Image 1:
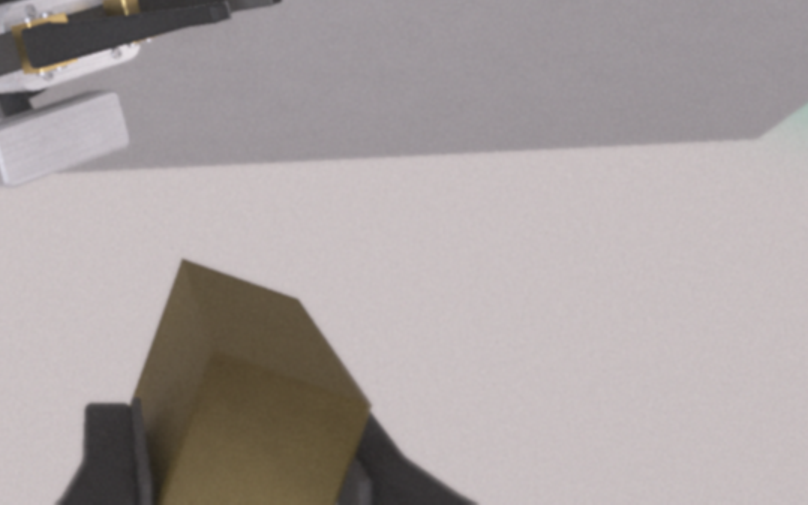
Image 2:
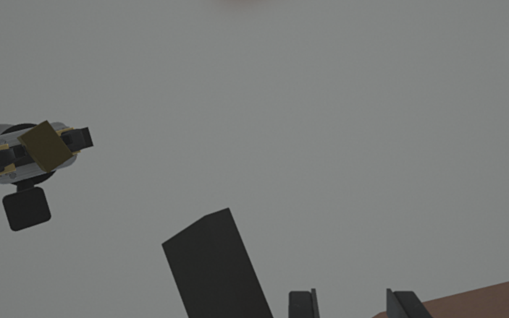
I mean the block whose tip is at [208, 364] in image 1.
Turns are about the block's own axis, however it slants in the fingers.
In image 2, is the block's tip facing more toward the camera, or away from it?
toward

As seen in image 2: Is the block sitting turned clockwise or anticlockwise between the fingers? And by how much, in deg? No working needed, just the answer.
19 deg anticlockwise

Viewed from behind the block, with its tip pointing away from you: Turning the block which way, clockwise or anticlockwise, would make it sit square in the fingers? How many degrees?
19 deg anticlockwise

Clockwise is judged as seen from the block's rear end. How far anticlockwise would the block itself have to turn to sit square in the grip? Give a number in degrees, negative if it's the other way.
19

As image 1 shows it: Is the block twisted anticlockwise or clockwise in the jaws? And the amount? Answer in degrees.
19 deg clockwise
